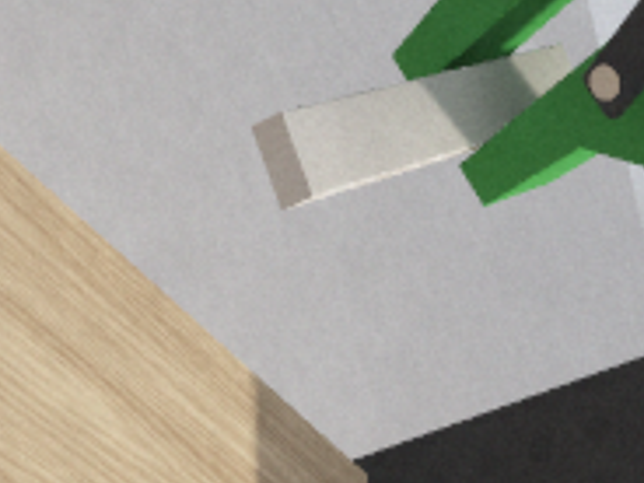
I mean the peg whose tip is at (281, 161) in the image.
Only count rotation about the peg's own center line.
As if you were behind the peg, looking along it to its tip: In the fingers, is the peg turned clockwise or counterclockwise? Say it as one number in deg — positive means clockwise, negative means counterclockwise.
-13.6

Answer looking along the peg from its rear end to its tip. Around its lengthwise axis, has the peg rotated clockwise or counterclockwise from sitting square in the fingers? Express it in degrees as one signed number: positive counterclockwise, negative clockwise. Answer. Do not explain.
13.6

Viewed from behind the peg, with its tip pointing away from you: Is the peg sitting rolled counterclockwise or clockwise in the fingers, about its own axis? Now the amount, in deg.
13.6° counterclockwise

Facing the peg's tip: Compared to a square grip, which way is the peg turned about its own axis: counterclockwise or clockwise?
clockwise
